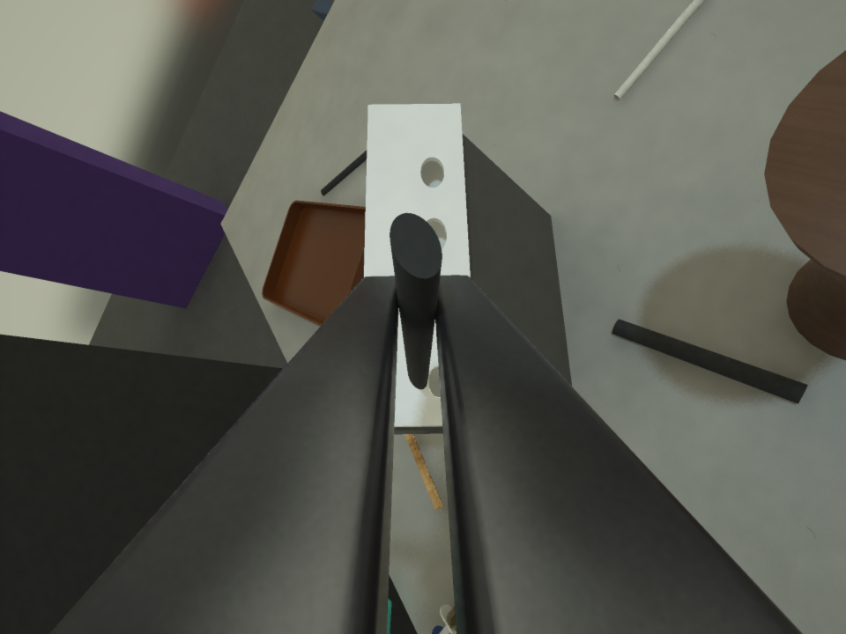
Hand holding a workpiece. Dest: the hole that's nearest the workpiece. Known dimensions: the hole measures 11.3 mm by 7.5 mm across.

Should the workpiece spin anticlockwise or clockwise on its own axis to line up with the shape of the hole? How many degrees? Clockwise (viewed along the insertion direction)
21° clockwise

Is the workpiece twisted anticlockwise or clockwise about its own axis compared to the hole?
anticlockwise

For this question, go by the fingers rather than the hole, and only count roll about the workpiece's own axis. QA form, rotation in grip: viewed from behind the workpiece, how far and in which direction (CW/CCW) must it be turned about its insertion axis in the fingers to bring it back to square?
21° CW

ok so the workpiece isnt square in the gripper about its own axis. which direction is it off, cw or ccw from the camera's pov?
ccw

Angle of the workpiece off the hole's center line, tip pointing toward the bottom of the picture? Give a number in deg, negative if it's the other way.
+3

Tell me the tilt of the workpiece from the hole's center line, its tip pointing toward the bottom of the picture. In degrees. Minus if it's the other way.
+3

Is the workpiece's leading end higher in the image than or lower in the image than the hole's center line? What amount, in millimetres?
0.2 mm lower

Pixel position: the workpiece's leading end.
x=417, y=375

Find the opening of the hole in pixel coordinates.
x=438, y=381

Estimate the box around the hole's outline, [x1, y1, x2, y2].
[428, 367, 448, 396]

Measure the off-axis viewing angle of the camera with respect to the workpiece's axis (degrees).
11

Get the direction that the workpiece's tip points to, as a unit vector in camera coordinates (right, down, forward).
[0.00, 0.34, 0.94]

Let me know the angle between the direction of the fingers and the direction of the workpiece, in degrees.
57

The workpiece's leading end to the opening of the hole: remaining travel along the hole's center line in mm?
Unclear when looking along the axis: roughly 17 to 33 mm. A side view would help.

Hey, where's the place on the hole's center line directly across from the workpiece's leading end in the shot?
x=441, y=374

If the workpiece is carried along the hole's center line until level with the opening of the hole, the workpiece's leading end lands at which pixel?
x=417, y=382
